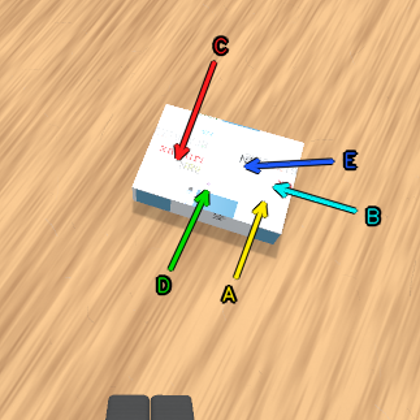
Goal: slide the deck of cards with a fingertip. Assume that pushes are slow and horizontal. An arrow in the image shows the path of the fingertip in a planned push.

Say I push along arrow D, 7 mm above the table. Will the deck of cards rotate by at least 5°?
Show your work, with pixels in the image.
The push goes from [170, 268] to [206, 192].
In the image, it goes mostly up.
The center of mass is at [217, 171].
The push's line passes through the center of mass.
Pushing up, through the center of mass, slides it with almost no turn.
Answer: No.
